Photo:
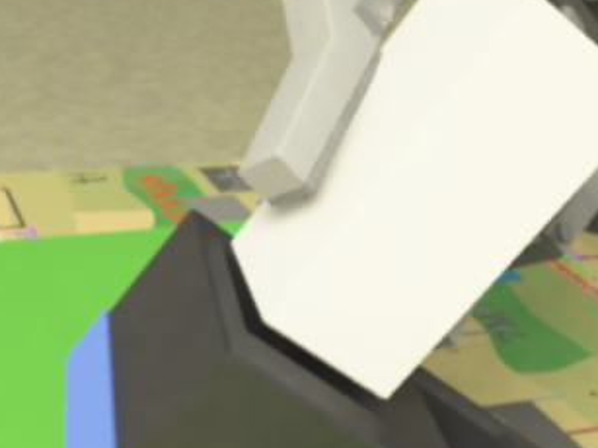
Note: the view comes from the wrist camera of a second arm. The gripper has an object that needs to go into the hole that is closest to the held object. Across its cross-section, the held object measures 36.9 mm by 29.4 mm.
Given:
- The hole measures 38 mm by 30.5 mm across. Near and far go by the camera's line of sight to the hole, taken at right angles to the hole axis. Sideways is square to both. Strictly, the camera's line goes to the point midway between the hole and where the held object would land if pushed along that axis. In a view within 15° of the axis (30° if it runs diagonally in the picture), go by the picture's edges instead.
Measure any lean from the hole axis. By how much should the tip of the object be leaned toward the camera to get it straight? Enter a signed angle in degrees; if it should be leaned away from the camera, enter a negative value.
-2°

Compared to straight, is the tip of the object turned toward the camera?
Yes

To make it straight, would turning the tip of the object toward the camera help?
No

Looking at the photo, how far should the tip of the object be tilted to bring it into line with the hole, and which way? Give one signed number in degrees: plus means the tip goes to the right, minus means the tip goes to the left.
-2°

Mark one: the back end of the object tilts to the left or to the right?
left
